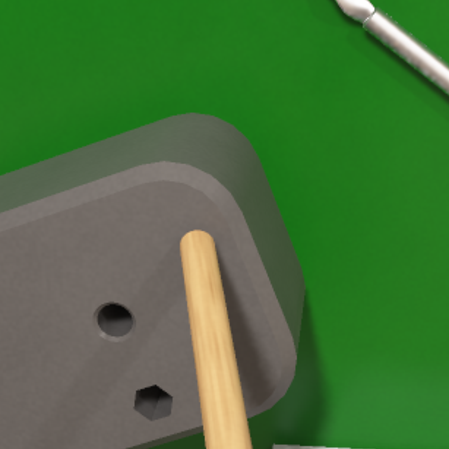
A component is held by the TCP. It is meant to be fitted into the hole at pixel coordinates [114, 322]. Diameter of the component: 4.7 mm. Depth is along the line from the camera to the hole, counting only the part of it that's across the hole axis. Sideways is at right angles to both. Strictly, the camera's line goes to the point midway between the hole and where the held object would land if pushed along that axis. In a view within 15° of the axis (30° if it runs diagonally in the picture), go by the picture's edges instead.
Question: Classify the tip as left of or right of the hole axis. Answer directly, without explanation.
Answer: Right
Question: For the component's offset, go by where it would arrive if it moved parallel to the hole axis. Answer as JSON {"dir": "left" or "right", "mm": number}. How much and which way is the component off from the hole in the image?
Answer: {"dir": "right", "mm": 6.0}
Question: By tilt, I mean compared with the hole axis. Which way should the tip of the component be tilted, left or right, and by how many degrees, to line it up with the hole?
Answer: Right, 14 degrees
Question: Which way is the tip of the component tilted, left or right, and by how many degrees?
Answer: Left, 14 degrees
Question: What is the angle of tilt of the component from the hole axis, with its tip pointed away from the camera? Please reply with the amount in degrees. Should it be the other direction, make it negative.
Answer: -2
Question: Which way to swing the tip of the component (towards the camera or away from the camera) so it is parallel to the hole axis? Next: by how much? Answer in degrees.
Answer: Away, 2°
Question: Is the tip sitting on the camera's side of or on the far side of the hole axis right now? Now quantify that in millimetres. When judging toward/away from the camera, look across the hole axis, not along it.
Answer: Camera's side, 16.4 mm
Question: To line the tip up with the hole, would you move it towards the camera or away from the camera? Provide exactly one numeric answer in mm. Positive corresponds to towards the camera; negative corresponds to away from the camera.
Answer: -16.4
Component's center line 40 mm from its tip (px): (224, 415)
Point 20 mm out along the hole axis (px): (82, 386)
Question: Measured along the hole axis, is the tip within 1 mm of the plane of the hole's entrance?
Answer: Yes
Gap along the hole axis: 0.6 mm
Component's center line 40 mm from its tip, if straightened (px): (146, 374)
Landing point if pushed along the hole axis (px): (197, 242)
